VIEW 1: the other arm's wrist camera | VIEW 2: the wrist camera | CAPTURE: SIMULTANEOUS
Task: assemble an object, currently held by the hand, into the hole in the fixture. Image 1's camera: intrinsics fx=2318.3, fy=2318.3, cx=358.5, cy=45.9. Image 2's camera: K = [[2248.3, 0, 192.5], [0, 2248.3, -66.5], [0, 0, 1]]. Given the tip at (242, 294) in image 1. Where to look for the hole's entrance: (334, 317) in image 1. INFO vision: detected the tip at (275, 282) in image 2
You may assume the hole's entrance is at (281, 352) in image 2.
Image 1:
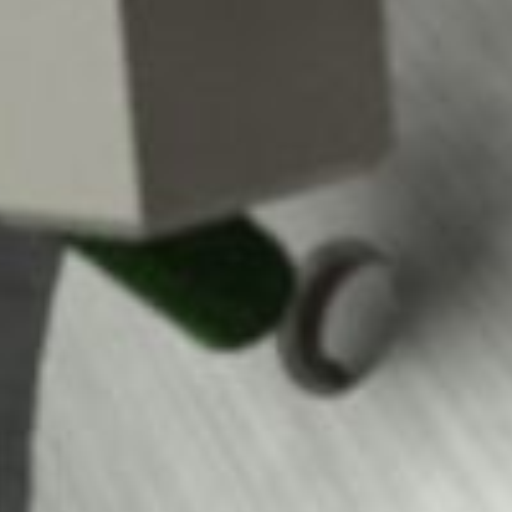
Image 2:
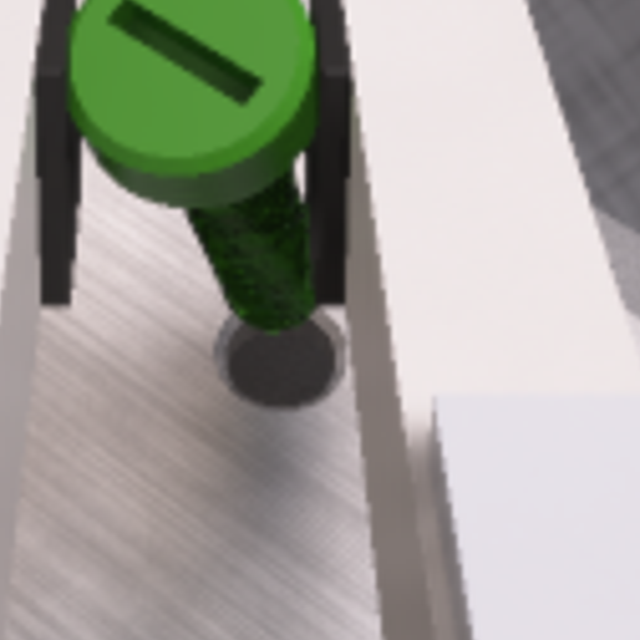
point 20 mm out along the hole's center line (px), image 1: (154, 264)
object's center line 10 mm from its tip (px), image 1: (174, 240)
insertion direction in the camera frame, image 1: [0.64, 0.27, 0.72]
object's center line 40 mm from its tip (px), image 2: (203, 101)
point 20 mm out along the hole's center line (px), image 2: (287, 233)
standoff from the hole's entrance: 11.4 mm
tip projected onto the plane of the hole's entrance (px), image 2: (272, 348)
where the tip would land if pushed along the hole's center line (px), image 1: (341, 323)

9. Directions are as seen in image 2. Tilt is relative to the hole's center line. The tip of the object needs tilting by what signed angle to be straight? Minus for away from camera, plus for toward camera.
+13°

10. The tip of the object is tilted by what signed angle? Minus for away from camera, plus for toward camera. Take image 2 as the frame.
-13°

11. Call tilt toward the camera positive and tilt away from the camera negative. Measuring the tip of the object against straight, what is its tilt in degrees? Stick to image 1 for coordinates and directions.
-9°

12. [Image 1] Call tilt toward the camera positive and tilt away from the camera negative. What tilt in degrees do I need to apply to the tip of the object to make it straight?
+9°
